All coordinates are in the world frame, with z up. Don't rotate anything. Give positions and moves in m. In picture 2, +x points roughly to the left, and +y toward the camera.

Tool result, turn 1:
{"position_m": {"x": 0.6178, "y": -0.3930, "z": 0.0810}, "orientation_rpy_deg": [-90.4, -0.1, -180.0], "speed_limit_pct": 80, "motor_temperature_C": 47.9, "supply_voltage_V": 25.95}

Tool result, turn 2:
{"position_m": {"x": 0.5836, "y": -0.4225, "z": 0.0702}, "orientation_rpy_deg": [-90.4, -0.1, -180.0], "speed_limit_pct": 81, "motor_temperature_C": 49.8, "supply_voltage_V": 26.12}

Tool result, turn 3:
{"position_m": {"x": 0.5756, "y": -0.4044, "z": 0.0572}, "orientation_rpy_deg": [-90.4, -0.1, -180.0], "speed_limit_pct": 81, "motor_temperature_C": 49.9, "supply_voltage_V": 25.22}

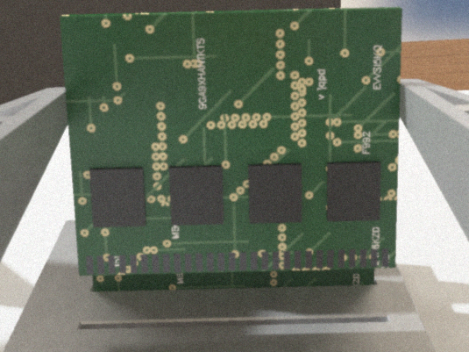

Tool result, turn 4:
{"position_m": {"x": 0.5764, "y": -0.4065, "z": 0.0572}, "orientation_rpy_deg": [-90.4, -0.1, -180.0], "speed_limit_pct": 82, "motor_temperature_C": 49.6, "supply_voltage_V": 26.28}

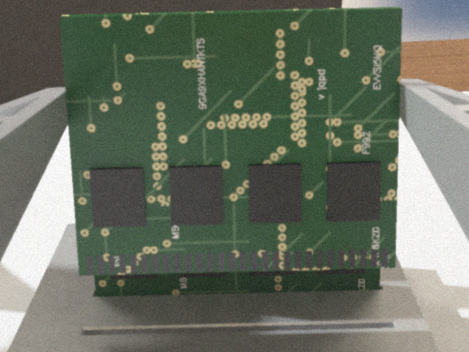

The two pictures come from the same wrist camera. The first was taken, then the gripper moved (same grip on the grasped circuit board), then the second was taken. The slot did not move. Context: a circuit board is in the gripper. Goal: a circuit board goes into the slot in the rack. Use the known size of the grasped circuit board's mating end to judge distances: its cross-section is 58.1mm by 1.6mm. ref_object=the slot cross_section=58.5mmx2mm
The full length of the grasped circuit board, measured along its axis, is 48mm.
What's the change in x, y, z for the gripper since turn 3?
{"x": 0.0008, "y": -0.0021, "z": 0.0000}

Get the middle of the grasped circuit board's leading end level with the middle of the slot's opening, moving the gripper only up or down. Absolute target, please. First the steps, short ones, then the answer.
Now at {"x": 0.5764, "y": -0.4065, "z": 0.0572}
Move by {"x": 0.0000, "y": 0.0000, "z": -0.0117}
x: 0.5764 + 0.0000 = 0.5764
y: -0.4065 + 0.0000 = -0.4065
z: 0.0572 - 0.0117 = 0.0455
Answer: {"x": 0.5764, "y": -0.4065, "z": 0.0455}

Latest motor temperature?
49.6 C
